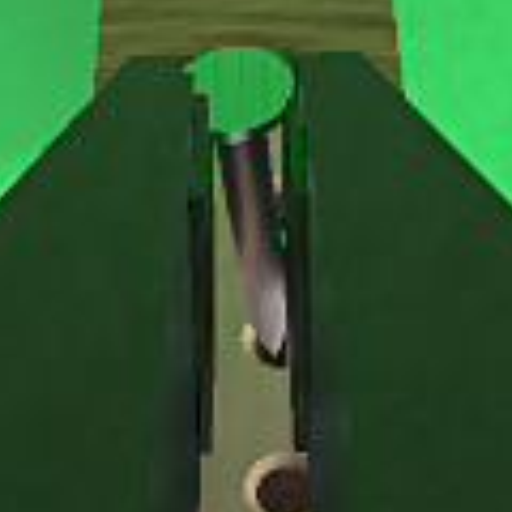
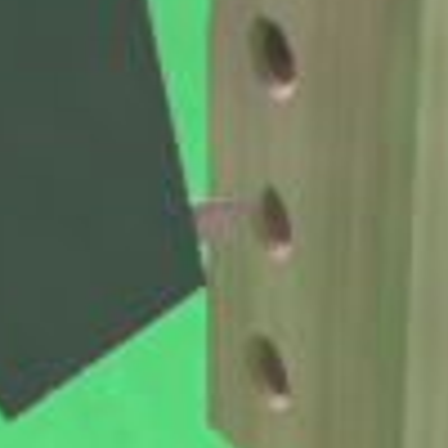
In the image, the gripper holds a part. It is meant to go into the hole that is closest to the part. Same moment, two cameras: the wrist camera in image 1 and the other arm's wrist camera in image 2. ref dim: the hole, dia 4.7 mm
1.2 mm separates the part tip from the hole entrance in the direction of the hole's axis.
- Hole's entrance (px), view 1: (281, 337)
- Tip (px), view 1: (274, 352)
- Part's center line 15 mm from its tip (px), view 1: (255, 230)
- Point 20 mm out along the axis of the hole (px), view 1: (270, 165)
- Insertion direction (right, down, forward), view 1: [0.05, 0.73, 0.68]
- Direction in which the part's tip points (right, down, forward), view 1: [0.10, 0.72, 0.69]
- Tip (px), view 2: (260, 200)
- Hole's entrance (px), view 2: (269, 219)
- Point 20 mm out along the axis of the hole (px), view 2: (42, 293)
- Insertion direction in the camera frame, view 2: [0.85, -0.32, 0.42]
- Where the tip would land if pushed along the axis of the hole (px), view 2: (273, 196)
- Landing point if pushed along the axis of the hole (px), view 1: (274, 361)
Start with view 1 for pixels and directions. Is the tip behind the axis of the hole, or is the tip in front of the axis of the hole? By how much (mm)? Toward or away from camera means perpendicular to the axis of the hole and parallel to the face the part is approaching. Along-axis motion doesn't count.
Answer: 2.4 mm in front
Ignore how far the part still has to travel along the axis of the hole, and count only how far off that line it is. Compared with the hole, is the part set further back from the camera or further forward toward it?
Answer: Further forward
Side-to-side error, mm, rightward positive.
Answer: -0.7 mm
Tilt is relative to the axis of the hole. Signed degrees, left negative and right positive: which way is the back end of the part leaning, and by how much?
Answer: -3°
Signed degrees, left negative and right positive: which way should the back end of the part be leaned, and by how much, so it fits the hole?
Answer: +3°
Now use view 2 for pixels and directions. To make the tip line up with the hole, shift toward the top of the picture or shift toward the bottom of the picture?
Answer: Down
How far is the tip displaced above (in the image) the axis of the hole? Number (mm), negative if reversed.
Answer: +1.6
